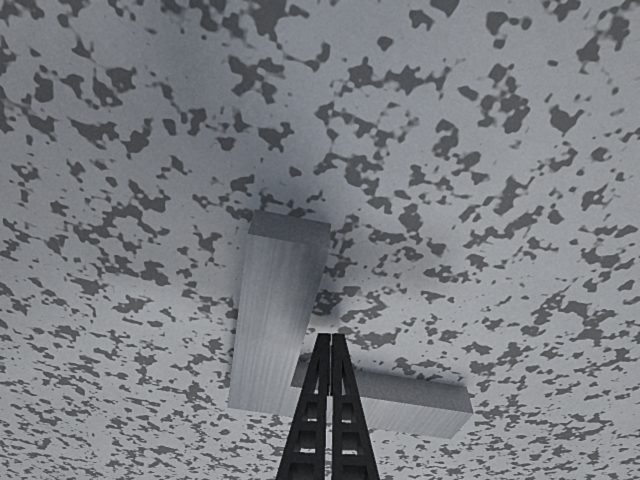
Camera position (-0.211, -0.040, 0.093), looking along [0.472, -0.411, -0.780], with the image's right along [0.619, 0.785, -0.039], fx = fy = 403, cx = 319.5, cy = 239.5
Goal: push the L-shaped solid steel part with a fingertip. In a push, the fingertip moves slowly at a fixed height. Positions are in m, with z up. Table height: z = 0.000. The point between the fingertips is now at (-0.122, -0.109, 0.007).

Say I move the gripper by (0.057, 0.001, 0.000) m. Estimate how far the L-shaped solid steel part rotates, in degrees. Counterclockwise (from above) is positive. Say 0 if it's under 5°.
-11

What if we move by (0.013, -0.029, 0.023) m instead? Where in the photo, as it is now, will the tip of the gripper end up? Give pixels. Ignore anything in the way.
(285, 446)
